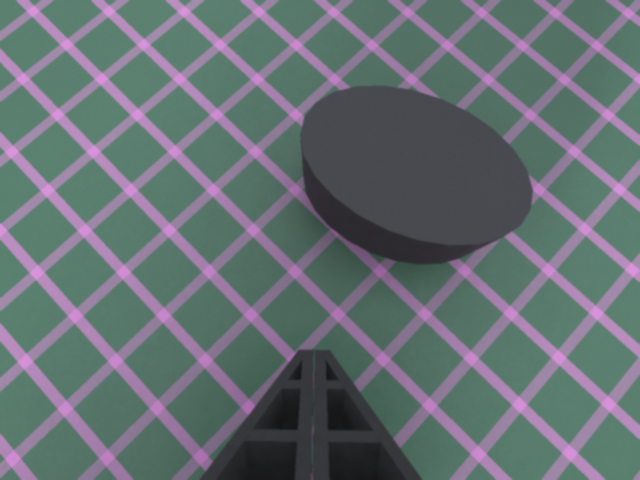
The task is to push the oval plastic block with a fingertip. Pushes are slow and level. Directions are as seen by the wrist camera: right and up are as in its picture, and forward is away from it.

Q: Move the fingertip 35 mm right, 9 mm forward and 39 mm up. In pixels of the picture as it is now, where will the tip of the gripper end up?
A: (439, 229)

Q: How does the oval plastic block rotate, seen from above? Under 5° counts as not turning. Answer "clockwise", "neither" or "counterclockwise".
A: counterclockwise
